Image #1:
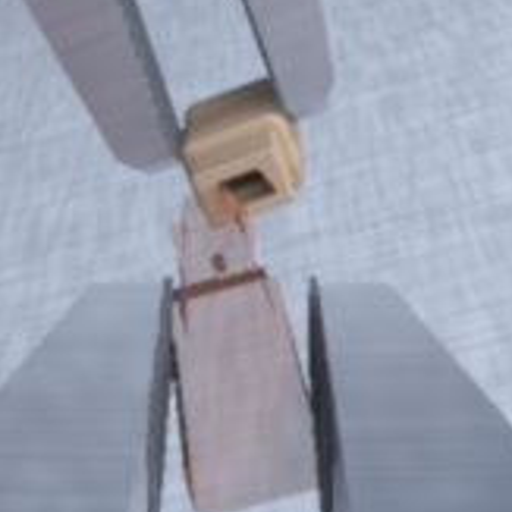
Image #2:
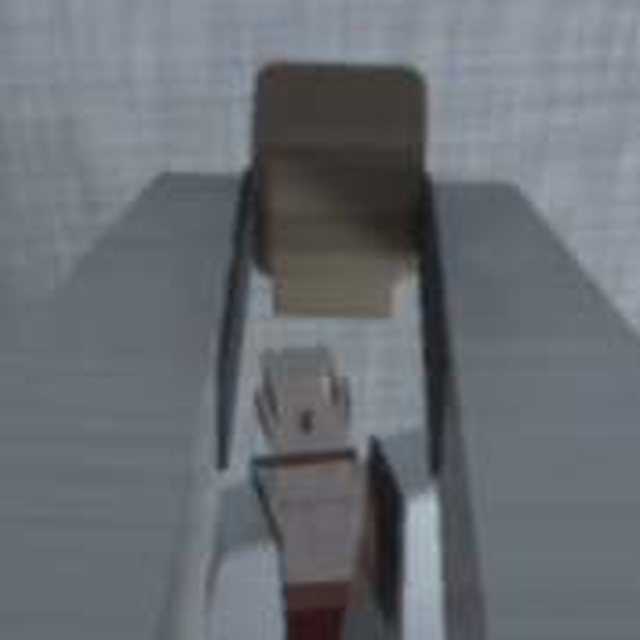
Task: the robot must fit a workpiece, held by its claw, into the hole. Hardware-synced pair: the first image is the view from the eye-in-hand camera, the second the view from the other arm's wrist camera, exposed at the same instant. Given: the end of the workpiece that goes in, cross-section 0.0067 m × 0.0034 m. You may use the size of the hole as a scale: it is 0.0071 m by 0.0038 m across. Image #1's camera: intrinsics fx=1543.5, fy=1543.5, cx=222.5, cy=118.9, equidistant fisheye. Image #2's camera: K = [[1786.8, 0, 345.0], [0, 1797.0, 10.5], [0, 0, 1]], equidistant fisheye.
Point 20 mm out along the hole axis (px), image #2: (330, 408)
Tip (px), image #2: (297, 364)
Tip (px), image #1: (207, 203)
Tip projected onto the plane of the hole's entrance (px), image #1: (208, 177)
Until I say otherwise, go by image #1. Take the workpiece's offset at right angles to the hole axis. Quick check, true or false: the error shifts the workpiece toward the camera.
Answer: True
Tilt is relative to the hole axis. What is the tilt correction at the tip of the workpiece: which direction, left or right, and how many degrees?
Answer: Right, 5°
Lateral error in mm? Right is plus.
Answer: -4 mm
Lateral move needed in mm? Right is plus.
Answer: 4 mm
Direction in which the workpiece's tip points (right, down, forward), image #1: [-0.08, -0.36, 0.93]
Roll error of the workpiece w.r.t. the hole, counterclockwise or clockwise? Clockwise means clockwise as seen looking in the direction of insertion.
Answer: Clockwise
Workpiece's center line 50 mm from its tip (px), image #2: (329, 574)
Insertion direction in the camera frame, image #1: [0.01, -0.31, 0.95]
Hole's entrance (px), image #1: (242, 189)
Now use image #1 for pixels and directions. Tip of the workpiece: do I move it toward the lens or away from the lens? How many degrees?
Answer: Away from the lens, 2°
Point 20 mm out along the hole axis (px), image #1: (243, 259)
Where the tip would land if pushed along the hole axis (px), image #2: (297, 312)
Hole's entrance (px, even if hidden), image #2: (334, 287)
